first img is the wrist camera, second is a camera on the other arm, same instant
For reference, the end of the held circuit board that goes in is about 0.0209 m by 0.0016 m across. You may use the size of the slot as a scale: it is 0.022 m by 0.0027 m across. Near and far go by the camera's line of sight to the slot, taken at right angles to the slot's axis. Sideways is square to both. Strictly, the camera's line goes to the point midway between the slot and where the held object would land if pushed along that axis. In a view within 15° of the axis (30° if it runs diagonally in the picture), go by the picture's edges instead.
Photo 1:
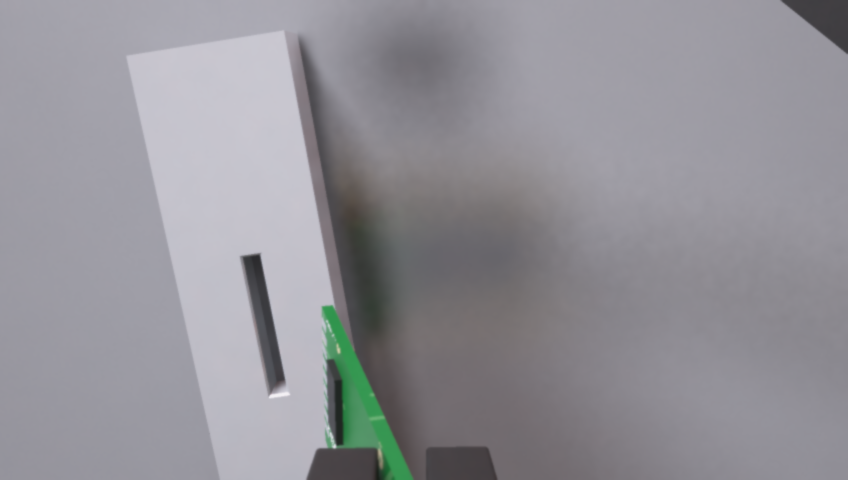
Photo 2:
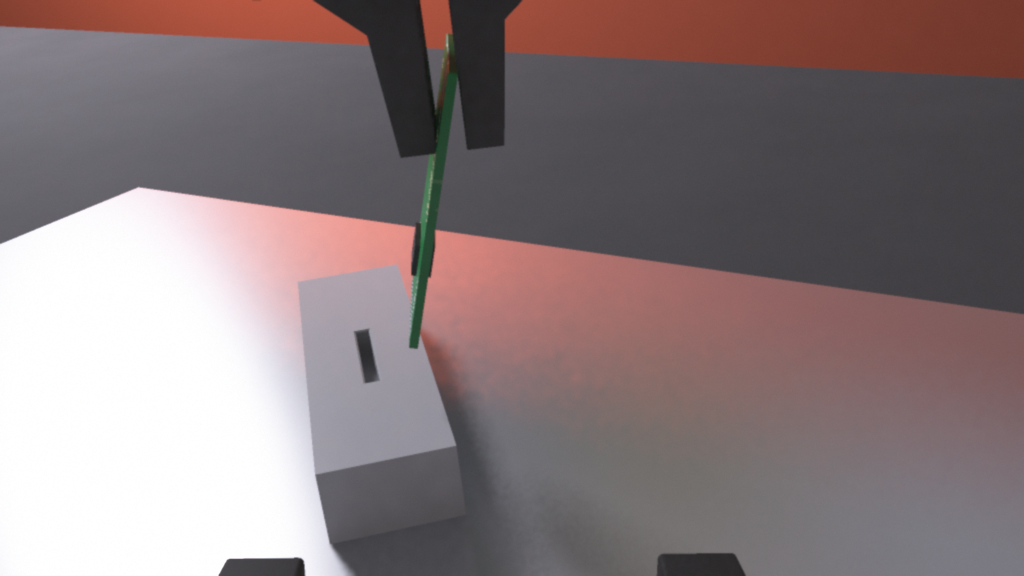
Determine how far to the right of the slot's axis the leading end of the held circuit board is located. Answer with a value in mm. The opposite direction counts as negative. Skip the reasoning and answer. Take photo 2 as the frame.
9.8
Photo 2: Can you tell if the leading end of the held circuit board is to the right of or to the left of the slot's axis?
Right
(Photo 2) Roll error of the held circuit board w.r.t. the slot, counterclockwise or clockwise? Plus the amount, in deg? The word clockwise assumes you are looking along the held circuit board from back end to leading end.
Clockwise, 9°
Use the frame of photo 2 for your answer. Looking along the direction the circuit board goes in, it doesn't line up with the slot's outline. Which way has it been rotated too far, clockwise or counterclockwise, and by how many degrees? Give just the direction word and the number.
clockwise 9
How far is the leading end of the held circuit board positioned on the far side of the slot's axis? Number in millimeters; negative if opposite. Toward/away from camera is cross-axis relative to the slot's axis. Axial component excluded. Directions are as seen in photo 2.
-5.5
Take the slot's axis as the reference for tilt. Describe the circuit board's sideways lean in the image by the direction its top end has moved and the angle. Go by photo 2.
Right, 14°
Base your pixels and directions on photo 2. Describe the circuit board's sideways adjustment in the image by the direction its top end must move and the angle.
Left, 14°
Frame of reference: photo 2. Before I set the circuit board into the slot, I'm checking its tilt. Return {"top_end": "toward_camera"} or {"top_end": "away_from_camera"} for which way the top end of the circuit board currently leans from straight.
{"top_end": "toward_camera"}
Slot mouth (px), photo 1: (265, 326)
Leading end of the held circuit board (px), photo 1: (328, 373)
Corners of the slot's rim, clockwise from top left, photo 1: (242, 257), (259, 255), (287, 393), (270, 395)
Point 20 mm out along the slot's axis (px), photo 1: (238, 373)
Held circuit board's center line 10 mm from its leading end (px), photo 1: (341, 406)
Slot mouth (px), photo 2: (366, 354)
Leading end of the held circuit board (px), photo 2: (414, 318)
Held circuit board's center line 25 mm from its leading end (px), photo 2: (431, 195)
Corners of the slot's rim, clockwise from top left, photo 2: (355, 331), (368, 329), (379, 379), (365, 382)
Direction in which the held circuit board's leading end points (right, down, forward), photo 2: [-0.16, 0.86, 0.48]
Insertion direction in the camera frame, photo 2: [0.10, 0.91, 0.41]
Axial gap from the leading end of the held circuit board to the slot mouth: 8.5 mm
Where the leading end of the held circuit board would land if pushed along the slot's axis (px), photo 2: (420, 358)
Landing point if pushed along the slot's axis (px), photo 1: (334, 353)
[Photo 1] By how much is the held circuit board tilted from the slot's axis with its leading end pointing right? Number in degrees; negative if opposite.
-16
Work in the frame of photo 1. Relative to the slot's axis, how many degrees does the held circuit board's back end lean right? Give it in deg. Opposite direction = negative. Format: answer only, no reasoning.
16
